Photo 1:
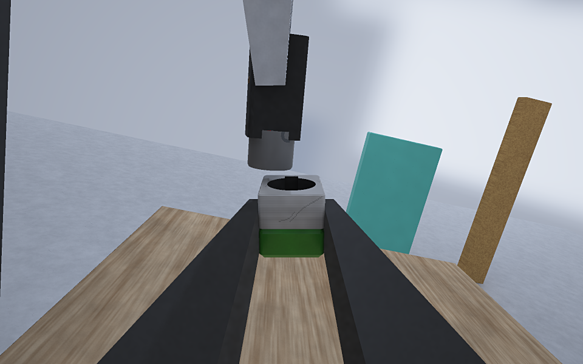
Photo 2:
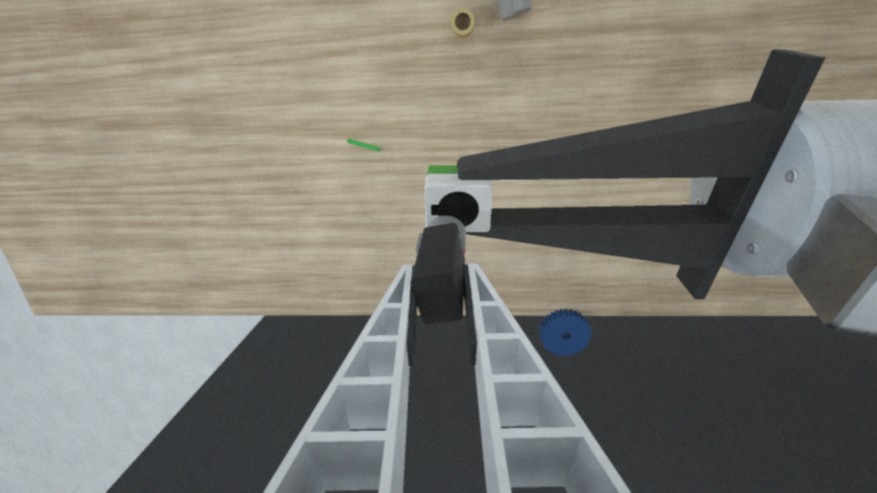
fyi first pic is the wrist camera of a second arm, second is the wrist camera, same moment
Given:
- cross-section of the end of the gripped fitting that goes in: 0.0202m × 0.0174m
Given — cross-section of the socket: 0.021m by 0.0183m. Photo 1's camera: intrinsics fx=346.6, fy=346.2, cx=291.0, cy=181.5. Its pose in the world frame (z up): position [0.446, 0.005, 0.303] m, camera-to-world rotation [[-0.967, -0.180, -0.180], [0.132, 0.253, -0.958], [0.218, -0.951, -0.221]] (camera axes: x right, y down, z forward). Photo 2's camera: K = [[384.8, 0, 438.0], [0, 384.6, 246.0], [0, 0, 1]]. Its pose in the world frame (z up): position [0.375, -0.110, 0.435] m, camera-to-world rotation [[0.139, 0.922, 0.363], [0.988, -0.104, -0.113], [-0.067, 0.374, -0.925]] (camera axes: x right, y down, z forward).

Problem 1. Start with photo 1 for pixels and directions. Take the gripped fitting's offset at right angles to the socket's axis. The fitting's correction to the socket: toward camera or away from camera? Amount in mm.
Toward camera, 5.4 mm.
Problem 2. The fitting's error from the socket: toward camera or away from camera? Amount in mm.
Away from camera, 5.4 mm.
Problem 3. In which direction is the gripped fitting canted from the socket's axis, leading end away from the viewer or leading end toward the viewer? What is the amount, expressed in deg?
toward, 2 degrees
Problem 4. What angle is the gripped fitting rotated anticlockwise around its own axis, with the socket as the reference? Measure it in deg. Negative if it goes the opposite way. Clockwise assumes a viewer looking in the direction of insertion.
+12
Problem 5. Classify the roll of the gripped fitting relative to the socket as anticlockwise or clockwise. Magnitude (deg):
anticlockwise, 12 degrees
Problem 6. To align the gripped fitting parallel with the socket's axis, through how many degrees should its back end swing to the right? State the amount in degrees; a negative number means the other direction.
-5
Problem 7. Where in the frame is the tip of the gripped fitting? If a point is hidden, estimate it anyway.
[269, 166]
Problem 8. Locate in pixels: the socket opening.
[291, 183]
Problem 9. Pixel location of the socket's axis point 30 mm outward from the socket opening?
[291, 101]
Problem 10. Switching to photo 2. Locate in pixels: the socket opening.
[458, 210]
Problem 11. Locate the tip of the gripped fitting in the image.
[446, 232]
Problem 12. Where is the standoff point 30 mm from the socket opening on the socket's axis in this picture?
[458, 249]
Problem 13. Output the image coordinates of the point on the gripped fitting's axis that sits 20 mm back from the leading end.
[442, 256]
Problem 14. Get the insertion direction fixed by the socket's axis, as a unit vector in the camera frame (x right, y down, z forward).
[0.03, -0.57, 0.82]
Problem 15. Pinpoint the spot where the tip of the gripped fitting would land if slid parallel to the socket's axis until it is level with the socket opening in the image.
[446, 226]
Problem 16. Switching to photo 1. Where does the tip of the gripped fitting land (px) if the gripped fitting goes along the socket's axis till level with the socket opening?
[270, 180]
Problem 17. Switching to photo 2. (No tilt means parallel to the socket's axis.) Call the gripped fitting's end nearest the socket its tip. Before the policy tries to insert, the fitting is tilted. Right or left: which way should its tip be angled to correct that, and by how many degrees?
Left, 3 degrees
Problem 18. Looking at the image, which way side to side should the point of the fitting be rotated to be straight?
Left
